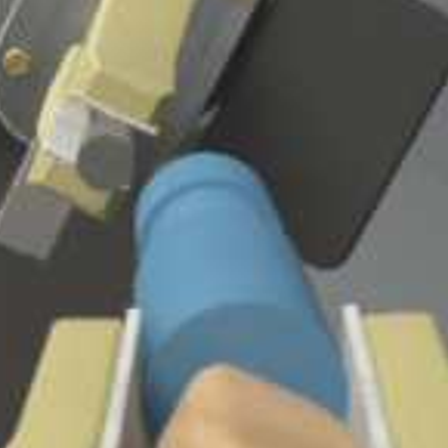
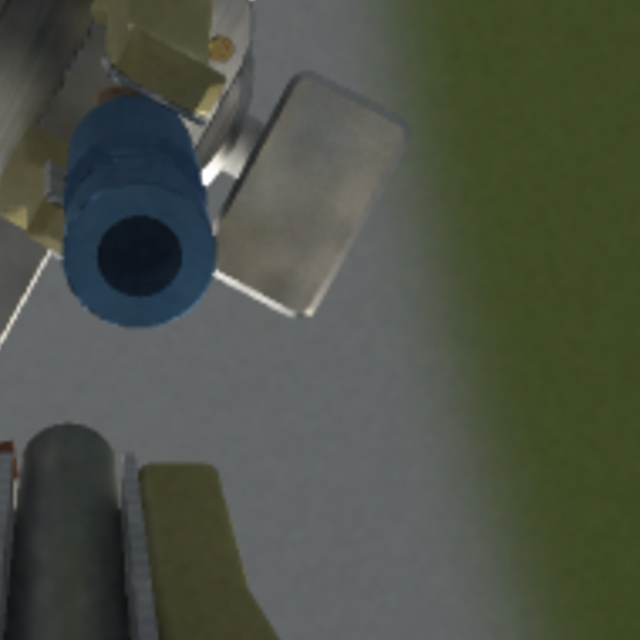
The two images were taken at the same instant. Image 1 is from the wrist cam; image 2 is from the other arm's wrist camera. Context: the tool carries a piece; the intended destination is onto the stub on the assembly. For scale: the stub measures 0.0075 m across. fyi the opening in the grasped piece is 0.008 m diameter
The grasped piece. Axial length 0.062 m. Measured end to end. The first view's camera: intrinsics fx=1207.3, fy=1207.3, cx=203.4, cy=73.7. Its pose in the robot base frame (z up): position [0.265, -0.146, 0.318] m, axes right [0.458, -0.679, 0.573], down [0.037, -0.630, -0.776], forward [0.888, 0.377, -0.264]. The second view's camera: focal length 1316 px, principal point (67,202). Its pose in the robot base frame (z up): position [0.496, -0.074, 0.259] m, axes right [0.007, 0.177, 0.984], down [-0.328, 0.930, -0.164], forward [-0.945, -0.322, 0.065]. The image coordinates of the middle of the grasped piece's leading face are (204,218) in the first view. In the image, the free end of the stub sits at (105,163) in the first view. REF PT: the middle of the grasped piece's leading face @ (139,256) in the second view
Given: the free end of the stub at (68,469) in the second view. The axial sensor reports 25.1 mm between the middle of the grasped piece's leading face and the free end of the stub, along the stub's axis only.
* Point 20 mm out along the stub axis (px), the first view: (94,216)
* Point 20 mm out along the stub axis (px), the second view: (69,377)
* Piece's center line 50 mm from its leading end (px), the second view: (130,140)
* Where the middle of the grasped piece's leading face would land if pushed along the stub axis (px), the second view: (156,344)
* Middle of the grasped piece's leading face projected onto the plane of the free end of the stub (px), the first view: (200,152)
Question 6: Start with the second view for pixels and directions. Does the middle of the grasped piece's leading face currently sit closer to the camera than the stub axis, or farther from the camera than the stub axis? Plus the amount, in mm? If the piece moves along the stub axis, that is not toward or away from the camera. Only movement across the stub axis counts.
Closer, 9.5 mm
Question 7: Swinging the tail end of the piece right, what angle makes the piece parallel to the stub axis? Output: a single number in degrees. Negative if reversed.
-2
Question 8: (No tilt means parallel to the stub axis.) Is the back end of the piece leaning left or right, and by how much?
Right, 2°
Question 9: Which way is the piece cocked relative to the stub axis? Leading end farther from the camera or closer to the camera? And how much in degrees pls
Farther, 2 degrees
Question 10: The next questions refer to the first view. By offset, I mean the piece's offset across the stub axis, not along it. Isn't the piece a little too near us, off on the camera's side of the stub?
Yes
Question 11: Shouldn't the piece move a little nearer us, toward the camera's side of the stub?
No
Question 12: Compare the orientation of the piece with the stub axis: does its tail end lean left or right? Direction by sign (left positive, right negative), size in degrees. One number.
-3
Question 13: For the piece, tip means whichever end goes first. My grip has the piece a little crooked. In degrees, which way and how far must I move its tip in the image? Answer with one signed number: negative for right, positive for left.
-3°
